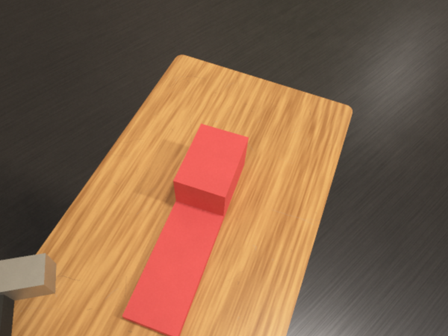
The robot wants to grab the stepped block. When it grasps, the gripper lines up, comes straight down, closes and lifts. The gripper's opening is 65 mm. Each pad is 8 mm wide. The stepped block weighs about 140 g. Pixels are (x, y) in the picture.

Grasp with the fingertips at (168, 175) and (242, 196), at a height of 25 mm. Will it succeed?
Yes.
